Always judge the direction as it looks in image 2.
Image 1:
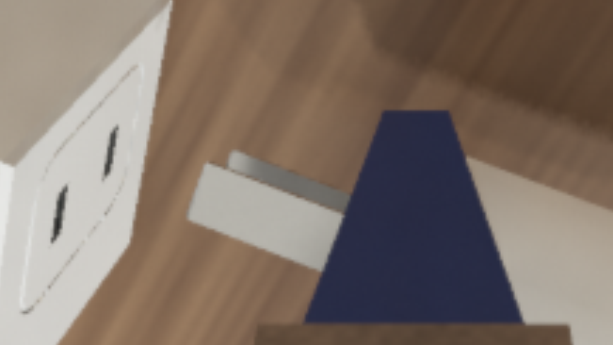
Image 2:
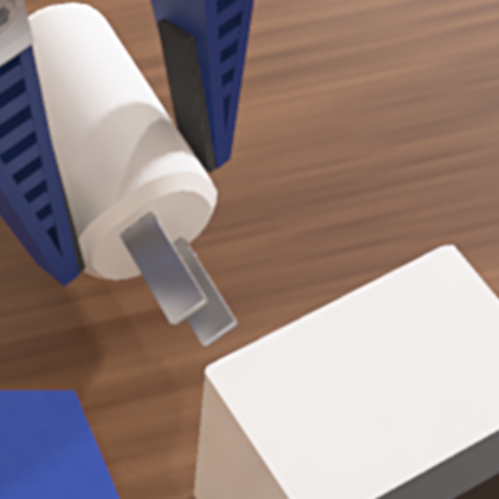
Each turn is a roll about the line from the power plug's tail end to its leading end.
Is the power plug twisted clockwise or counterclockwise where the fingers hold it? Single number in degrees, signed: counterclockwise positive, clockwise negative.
+27

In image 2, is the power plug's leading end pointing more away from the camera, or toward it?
toward
